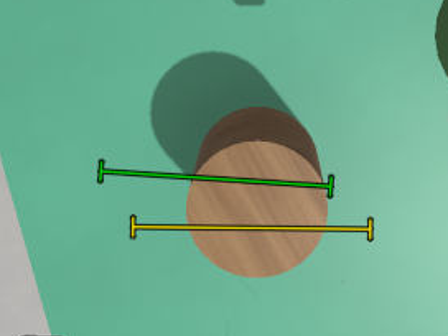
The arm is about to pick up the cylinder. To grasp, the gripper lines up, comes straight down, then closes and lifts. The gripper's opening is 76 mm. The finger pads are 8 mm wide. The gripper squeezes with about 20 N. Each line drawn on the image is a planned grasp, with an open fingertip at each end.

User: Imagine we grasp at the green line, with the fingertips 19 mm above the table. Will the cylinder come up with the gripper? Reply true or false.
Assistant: true
